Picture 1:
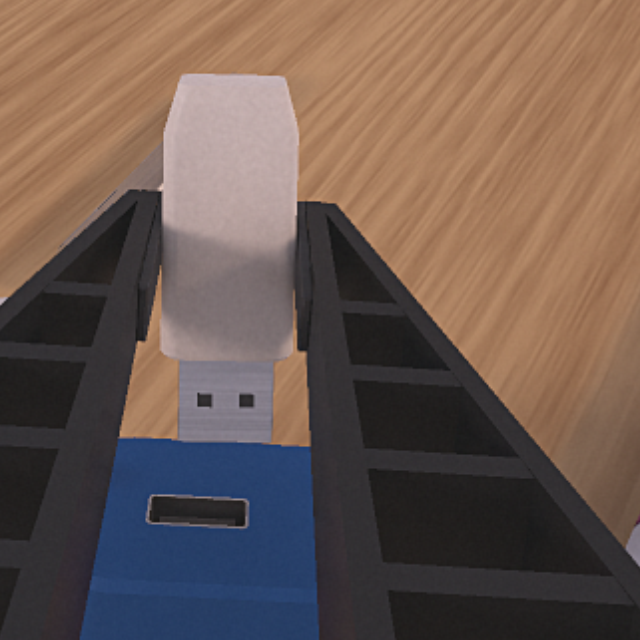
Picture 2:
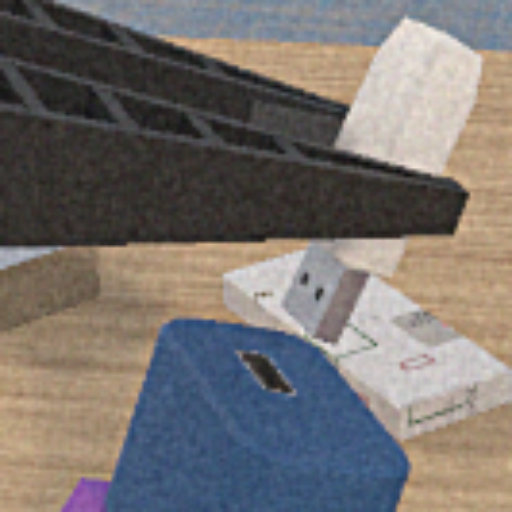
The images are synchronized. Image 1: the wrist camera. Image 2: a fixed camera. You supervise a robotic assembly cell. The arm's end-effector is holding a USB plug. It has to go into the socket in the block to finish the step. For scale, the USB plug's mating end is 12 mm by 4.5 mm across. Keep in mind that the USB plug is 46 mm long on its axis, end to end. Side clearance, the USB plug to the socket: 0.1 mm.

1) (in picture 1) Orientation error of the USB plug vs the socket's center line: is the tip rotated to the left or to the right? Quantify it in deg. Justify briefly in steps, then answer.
Tip at [225, 434]
30 mm back along its center line: [230, 206]
If it were straight, that would be at [239, 220]
The difference has a component of 9.3 px to the left
At about 8.11 px/mm, that's 9.3 / 8.11 = 1.1 mm
Its rear end leans asin(1.1 / 30) = 2° that way, so its tip points to the right
=> 2° right
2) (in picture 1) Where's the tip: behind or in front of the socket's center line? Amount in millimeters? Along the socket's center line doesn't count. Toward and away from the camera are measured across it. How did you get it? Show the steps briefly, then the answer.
Picture 1: tip at [225, 434], socket at [198, 511]
Picture 2: tip at [308, 325], socket at [265, 372]
Let g be the gap along the axis, d the offset away from picture 1's camera, and s the offset to the right in picture 1
s ≈ 2.9 mm
In picture 1 it looks 9.0 mm out along the axis: 0.77 g + 0.64 d - 0.01 s = 9.0
In picture 2 it looks 3.6 mm across the axis (right is positive): 0.87 d + 0.49 s = 3.6
Solving: g = 9.6 mm, d = 2.5 mm
=> 2.5 mm behind
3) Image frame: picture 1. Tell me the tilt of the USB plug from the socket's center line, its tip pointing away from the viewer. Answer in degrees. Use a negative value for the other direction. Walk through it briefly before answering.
Tip at [225, 434]
30 mm back along its center line: [230, 206]
If it were straight, that would be at [239, 220]
The difference has a component of 15.2 px away from the viewer
At about 3.55 px/mm, that's 15.2 / 3.55 = 4.3 mm
Its rear end leans asin(4.3 / 30) = 8° that way, so its tip points toward the viewer
=> -8
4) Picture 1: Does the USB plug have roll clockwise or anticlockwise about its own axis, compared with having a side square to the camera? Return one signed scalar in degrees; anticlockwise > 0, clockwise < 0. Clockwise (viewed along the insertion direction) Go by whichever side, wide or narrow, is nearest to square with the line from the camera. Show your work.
Across its tip, its midline runs from [178, 433] to [272, 435]
Square to the camera, that would run from [178, 434] to [272, 435]
So it's rolled about 1° clockwise
=> -1
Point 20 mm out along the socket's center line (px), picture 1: [206, 373]
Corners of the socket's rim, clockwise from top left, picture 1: [152, 495], [246, 501], [245, 527], [148, 522]
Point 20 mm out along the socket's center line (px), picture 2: [307, 249]
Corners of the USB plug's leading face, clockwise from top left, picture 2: [280, 304], [305, 312], [337, 346], [311, 338]
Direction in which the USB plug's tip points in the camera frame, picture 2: [-0.41, 0.89, 0.19]
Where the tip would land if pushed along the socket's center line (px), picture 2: [288, 383]
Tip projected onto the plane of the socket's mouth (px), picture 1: [221, 498]
